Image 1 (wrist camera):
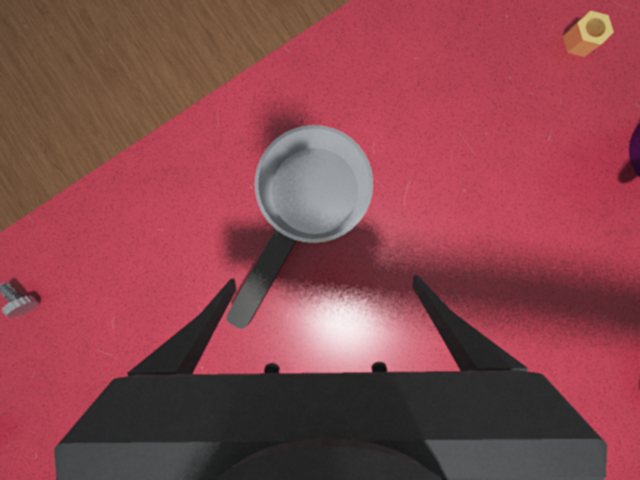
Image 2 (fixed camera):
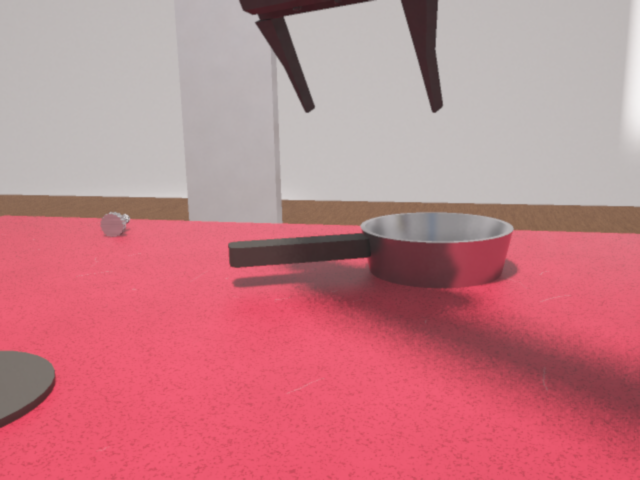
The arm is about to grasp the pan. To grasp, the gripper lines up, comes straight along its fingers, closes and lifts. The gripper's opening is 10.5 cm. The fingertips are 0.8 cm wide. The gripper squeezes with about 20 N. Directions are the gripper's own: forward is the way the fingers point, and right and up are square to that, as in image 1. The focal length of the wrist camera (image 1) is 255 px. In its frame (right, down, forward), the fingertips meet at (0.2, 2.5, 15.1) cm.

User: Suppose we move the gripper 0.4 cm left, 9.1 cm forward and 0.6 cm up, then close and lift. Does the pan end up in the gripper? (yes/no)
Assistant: no

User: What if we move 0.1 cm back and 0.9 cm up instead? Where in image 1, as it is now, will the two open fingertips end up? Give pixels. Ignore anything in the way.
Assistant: (232, 270) and (415, 267)

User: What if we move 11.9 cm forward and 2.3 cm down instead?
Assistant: (273, 241) and (372, 239)

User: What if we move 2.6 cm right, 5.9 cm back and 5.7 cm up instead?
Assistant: (232, 223) and (594, 216)

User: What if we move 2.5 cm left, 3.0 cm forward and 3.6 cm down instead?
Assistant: (222, 303) and (360, 301)

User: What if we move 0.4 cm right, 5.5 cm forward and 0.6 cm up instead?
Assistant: (261, 238) and (395, 235)

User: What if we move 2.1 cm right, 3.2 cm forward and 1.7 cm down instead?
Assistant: (280, 278) and (424, 276)

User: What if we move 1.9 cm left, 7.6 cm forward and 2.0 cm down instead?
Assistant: (244, 257) and (361, 255)
